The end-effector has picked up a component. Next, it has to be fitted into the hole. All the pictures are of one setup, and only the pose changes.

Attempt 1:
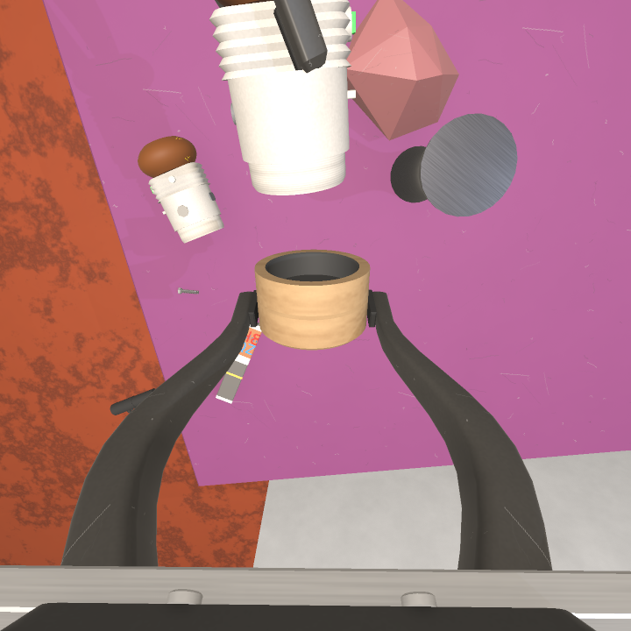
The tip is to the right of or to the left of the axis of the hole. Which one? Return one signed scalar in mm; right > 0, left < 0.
-4
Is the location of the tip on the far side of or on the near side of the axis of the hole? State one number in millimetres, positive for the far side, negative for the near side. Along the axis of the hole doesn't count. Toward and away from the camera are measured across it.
6
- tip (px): (299, 182)

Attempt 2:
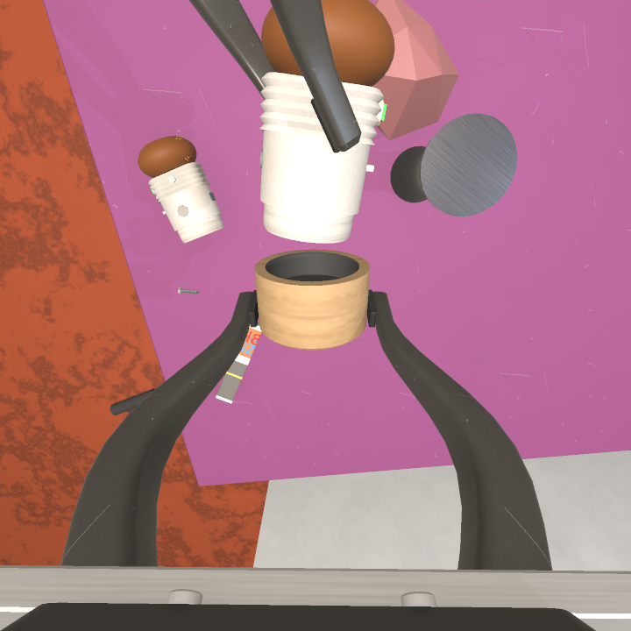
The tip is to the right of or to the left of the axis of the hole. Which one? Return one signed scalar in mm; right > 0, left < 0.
-2
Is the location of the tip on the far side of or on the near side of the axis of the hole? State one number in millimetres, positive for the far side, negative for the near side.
7
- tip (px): (306, 231)

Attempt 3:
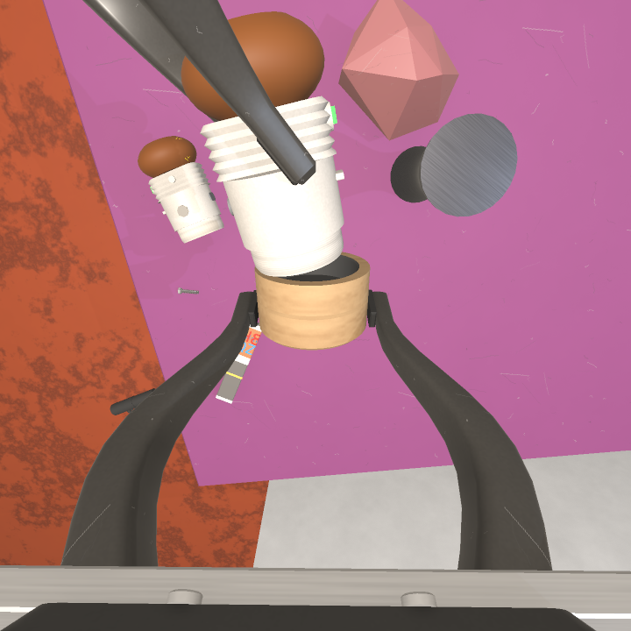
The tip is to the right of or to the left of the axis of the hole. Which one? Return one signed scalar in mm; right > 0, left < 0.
-4
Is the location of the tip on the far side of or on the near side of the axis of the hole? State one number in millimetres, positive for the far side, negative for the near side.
-2
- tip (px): (299, 257)

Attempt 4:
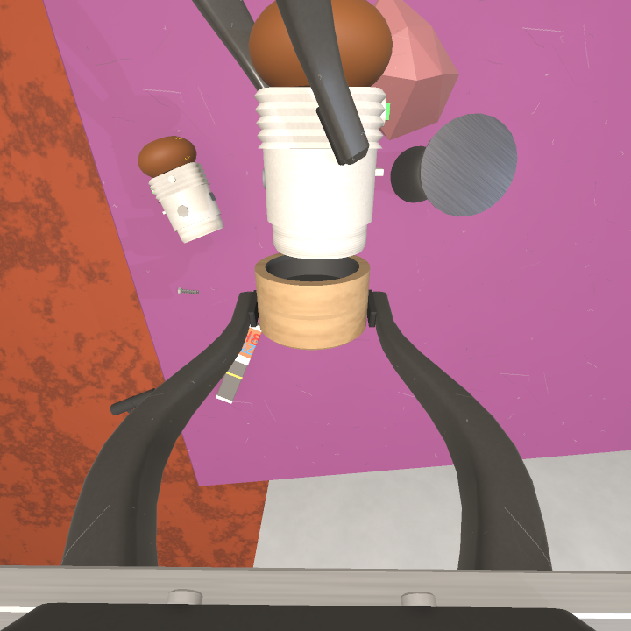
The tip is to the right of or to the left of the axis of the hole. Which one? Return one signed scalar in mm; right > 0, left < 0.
3
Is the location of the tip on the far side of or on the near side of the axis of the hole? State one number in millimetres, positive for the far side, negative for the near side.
-2
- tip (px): (319, 246)

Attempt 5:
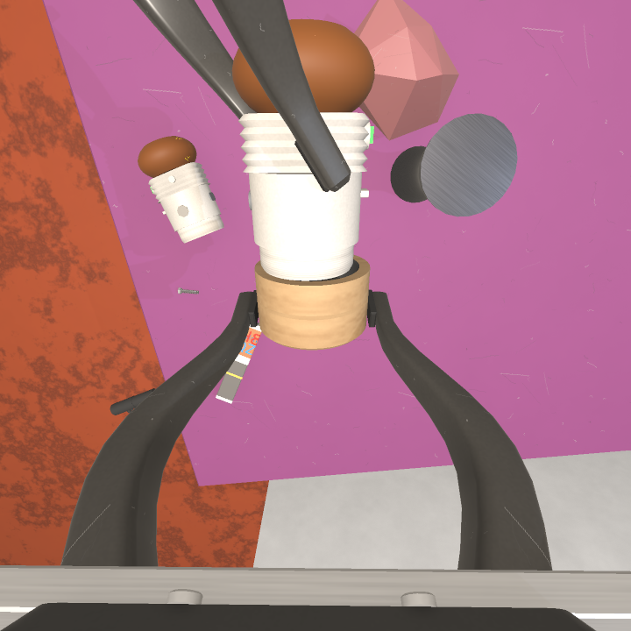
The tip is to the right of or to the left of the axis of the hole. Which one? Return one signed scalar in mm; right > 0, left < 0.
-2
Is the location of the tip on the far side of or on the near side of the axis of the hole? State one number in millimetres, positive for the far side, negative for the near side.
-4
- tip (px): (307, 265)

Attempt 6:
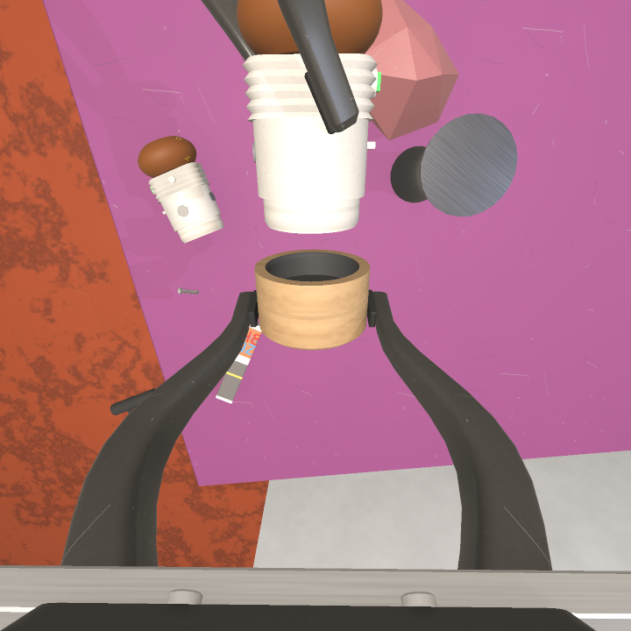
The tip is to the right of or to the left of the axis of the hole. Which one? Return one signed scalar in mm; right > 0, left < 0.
0
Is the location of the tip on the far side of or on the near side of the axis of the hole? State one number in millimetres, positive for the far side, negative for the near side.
0
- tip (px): (311, 223)
